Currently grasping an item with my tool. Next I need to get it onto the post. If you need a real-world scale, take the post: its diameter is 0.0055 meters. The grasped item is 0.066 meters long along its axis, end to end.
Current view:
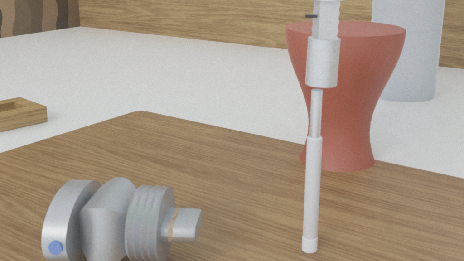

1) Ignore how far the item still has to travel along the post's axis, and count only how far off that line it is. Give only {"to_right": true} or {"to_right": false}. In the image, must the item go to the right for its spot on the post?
{"to_right": false}
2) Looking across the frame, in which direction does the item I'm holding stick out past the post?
To the right.
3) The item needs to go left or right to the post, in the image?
Left
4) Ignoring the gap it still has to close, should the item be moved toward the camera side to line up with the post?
No
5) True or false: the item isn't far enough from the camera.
True
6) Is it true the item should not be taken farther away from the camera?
No
